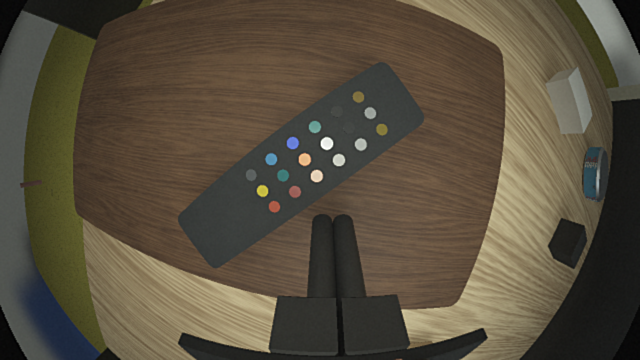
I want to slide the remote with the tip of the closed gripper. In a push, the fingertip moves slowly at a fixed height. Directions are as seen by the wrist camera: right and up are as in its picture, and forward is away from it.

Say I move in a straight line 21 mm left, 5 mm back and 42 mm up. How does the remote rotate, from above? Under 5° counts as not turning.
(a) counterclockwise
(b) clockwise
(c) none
a
